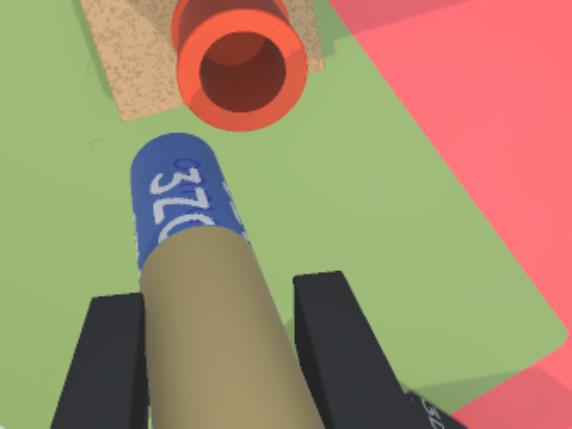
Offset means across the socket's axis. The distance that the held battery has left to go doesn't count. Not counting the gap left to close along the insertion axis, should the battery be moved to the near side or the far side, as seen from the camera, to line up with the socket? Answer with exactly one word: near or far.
near
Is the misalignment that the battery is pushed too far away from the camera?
Yes
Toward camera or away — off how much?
13 mm away from the camera.
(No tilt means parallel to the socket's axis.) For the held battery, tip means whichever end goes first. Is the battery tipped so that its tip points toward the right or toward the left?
Its tip points toward the left.
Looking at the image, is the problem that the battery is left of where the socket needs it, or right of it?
It's left of it.
